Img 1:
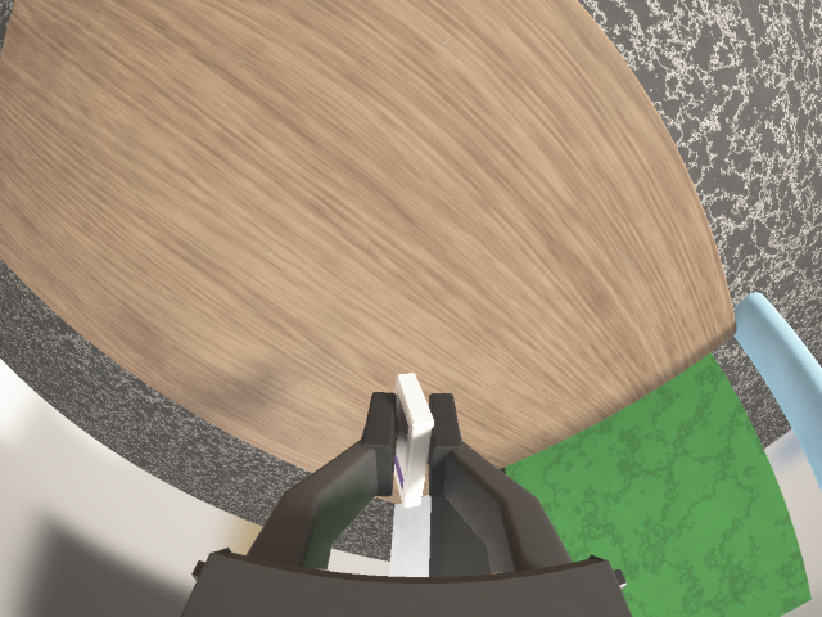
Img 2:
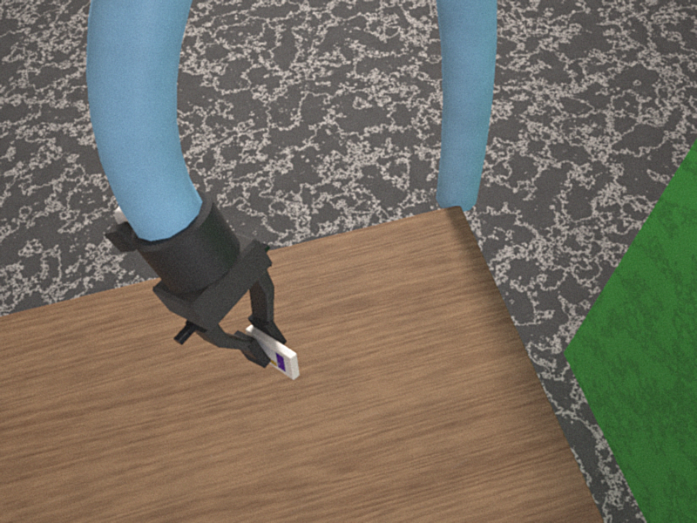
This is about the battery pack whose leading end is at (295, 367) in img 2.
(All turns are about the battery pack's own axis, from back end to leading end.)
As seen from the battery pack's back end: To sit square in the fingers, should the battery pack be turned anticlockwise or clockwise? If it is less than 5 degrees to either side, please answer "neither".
clockwise
